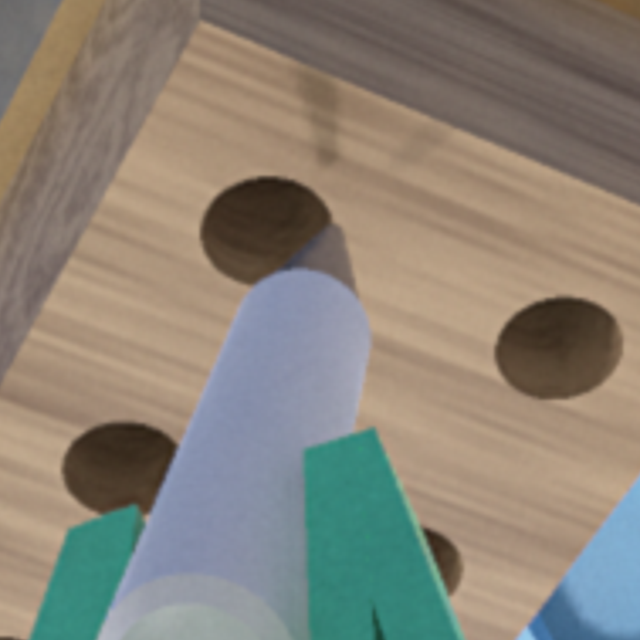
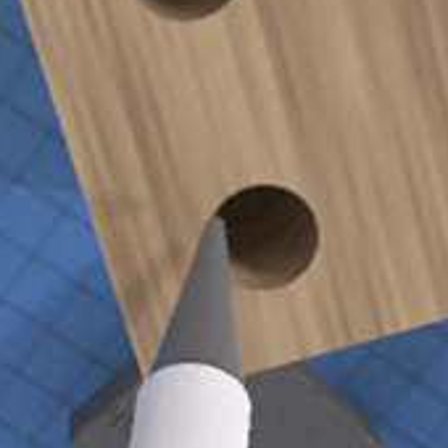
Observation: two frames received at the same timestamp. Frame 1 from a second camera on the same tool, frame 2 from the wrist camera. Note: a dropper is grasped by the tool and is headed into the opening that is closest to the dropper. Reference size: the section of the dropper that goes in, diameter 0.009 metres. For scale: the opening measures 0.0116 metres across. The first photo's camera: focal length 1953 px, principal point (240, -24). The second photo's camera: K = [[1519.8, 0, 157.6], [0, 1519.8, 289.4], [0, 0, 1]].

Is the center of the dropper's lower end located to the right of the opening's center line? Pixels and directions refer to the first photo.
Yes
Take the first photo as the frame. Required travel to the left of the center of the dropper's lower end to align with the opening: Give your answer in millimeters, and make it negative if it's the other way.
5.7
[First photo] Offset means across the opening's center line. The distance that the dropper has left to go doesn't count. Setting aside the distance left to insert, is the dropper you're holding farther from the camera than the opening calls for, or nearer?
Nearer
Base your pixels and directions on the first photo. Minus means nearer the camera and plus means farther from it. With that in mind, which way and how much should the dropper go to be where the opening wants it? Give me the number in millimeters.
+1.5 mm
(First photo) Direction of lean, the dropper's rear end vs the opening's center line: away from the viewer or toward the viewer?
Toward
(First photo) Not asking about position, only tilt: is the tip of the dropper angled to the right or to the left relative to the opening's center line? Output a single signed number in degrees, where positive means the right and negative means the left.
7.3
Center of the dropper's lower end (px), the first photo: (333, 234)
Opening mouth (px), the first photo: (267, 232)
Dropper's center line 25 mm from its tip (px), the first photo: (303, 330)
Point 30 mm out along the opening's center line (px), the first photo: (281, 469)
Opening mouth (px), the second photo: (263, 238)
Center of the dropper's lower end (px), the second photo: (214, 223)
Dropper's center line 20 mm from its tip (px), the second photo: (199, 357)
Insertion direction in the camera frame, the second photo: [-0.03, -0.35, 0.94]
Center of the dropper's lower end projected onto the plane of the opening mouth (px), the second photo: (212, 213)
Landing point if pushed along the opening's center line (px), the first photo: (331, 212)
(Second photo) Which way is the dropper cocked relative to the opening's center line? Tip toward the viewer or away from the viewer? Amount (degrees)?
Toward, 17.1 deg
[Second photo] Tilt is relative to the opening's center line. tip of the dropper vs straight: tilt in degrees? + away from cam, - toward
-17.1°
